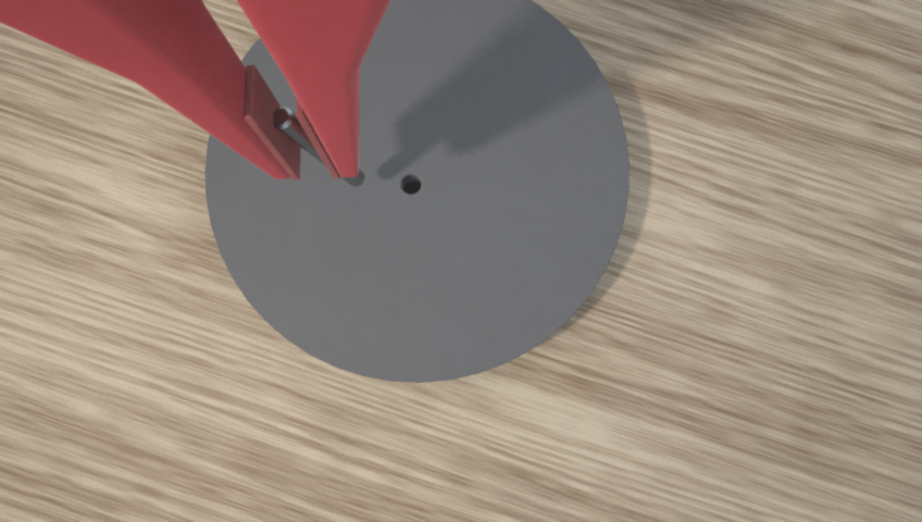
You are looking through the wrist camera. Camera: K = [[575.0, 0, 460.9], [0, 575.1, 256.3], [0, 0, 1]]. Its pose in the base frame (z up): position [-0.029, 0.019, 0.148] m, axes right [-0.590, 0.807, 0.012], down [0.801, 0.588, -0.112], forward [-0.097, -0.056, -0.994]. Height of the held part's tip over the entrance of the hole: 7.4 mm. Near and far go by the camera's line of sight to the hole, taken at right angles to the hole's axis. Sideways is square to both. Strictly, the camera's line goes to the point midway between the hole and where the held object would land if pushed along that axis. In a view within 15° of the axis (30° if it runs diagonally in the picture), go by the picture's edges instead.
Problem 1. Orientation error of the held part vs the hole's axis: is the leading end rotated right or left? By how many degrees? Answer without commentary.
Right, 9°
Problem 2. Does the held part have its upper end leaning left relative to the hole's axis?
Yes
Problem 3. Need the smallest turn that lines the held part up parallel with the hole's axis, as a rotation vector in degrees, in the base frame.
[-11, -4, 0]
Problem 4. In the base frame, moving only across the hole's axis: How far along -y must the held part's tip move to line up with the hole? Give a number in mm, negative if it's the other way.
-10.9
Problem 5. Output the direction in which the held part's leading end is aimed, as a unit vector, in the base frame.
[-0.08, 0.19, -0.98]
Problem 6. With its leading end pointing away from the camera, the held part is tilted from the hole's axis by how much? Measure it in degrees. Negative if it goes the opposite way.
-8
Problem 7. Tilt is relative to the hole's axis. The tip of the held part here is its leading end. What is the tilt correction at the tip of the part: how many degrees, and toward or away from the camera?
8° away from the camera
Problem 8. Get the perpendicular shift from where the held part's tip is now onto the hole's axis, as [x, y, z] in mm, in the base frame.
[-8.5, 10.9, 0.0]
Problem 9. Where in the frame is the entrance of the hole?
(411, 183)
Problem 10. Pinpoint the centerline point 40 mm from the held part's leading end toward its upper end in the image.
(284, 119)
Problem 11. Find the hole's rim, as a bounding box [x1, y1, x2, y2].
[400, 174, 421, 193]
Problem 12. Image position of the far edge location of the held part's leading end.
(354, 173)
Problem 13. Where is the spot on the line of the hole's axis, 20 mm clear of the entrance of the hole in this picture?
(404, 164)
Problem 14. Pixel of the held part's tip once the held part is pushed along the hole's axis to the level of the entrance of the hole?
(361, 185)
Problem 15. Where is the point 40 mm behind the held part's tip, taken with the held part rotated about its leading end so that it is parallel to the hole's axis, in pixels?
(323, 128)
